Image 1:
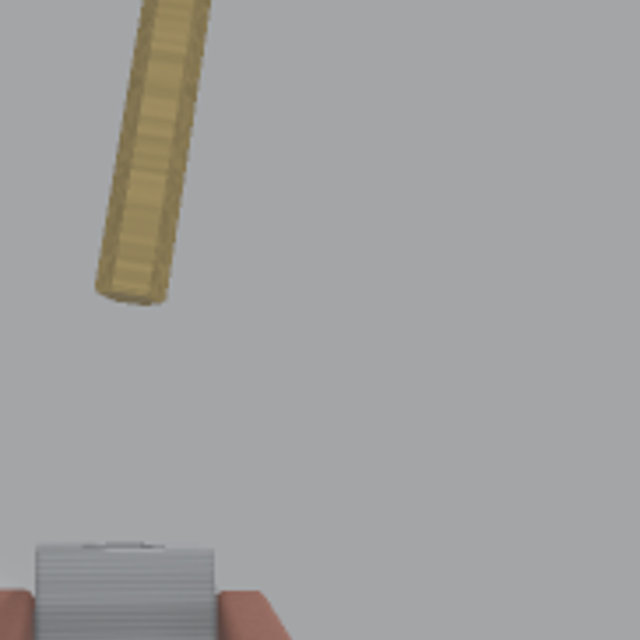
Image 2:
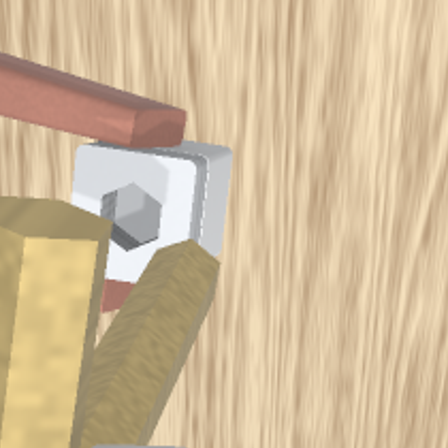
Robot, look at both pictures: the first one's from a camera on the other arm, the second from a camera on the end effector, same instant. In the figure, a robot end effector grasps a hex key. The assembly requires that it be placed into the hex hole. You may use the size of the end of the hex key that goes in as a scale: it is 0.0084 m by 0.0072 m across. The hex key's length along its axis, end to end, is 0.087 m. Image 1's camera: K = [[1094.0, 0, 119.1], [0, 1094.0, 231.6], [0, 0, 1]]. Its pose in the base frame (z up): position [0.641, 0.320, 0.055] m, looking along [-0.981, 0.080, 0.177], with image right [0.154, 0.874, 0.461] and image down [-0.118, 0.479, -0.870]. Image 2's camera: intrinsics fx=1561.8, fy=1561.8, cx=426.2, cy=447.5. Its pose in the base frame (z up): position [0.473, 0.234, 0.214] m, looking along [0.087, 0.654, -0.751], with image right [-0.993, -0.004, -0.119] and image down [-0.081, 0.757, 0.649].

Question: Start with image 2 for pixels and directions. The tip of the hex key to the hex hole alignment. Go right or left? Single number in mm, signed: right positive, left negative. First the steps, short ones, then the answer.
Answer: Tip at (186, 272), hex hole at (130, 217)
Gap along the axis ≈ 26.6 mm
Pushed straight in, it lands at (218, 246)
Its miss has a component of 86.7 px right
Scale that way ≈ 7.71 px/mm
Offset = 86.7 / 7.71 = 11.2 mm
Final answer: -11.2

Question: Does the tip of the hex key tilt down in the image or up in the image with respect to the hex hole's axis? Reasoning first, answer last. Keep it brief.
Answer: Tip at (186, 272)
30 mm back along its center line: (138, 363)
If it were straight, that would be at (137, 312)
The difference has a component of 52.0 px down in the image
At about 10.39 px/mm, that's 52.0 / 10.39 = 5.0 mm
Its tail end leans asin(5.0 / 30) = 10° that way, so its tip points up in the image
Final answer: up

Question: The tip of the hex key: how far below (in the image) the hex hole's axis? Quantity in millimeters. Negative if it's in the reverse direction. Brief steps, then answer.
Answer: Tip at (186, 272), hex hole at (130, 217)
Gap along the axis ≈ 26.6 mm
Pushed straight in, it lands at (218, 246)
Its miss has a component of 28.9 px down in the image
Scale that way ≈ 7.75 px/mm
Offset = 28.9 / 7.75 = 3.7 mm
Final answer: 3.7
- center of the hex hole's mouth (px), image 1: (120, 546)
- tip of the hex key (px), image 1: (129, 298)
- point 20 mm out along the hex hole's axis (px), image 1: (118, 344)
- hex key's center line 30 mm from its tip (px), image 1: (167, 57)
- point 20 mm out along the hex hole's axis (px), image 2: (97, 233)
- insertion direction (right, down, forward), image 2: [0.00, -0.24, 0.97]
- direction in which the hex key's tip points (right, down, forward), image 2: [0.01, -0.39, 0.92]
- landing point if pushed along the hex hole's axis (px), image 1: (131, 539)
